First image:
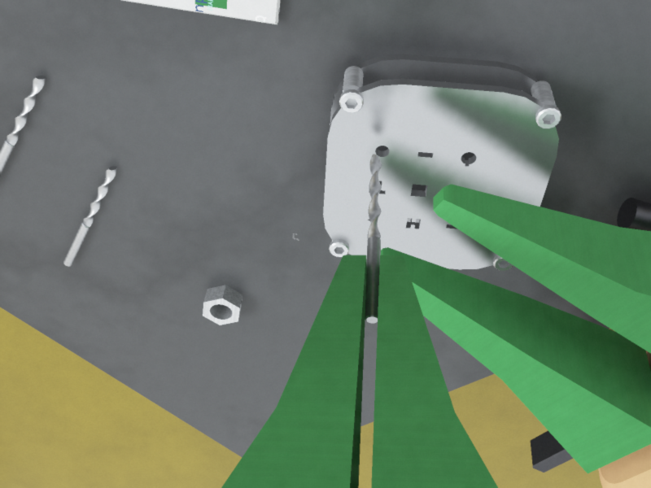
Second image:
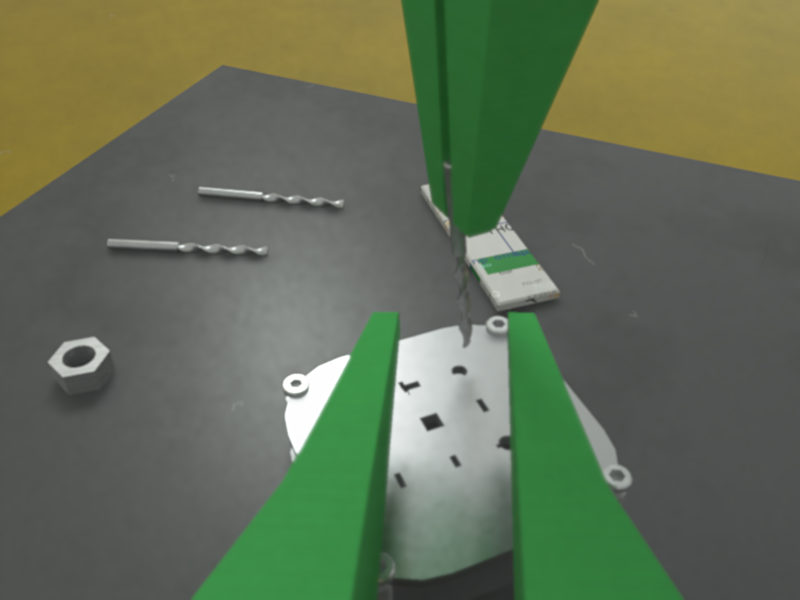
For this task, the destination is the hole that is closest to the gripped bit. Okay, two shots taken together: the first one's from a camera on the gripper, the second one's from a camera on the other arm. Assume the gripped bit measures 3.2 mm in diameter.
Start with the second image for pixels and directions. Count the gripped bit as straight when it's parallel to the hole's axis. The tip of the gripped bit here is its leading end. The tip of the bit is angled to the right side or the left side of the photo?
It is angled to the right side.

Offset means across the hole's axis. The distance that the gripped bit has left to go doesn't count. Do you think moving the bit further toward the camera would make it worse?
No

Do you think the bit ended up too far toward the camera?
No

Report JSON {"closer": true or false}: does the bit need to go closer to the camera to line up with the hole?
{"closer": true}

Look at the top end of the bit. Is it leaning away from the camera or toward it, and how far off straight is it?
Toward the camera, 5 degrees

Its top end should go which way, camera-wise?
Away from the camera.

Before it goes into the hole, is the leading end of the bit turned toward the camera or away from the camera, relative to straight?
away

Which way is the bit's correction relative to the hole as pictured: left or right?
Left
